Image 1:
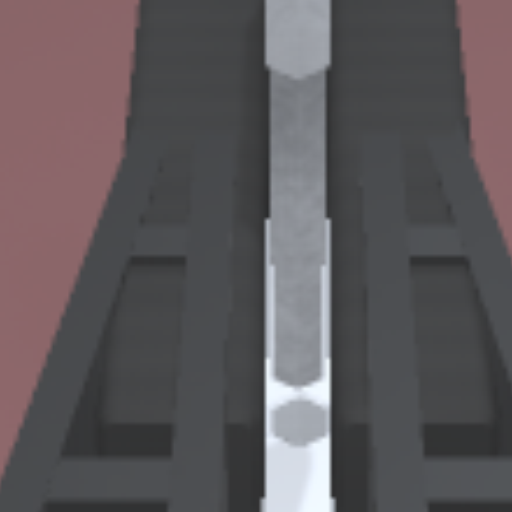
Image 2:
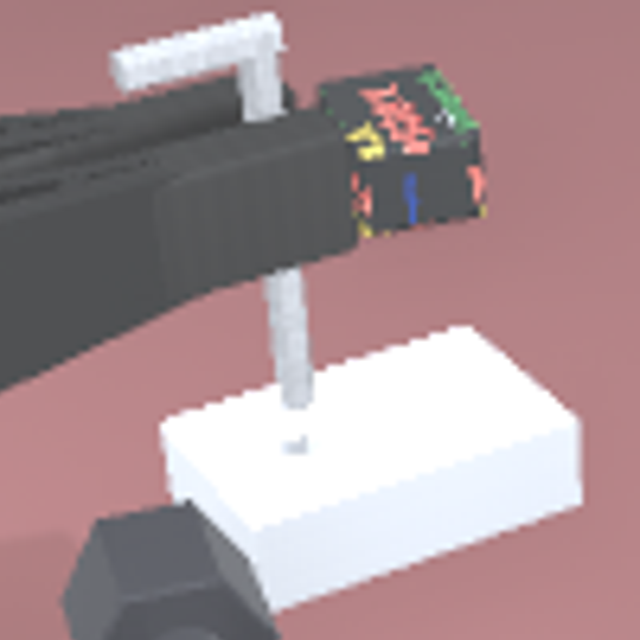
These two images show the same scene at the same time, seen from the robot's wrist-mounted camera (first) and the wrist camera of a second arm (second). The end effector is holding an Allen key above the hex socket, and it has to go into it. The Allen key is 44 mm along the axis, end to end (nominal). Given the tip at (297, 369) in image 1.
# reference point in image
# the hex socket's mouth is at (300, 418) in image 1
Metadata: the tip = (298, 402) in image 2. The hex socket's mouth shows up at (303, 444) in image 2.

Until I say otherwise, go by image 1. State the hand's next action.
It's lined up and straight, so slide it straight in.

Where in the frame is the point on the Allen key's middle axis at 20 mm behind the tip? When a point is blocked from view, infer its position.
(297, 166)

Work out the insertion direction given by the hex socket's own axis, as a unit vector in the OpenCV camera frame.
[0.00, 0.83, 0.55]

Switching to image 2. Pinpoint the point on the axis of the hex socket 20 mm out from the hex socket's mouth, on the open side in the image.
(285, 284)

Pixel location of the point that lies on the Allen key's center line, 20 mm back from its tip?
(278, 238)

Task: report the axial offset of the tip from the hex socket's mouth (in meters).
0.0053 m

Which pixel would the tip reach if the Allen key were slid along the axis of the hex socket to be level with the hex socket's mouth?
(302, 443)

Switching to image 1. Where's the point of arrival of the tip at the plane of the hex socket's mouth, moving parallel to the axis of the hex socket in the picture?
(297, 419)
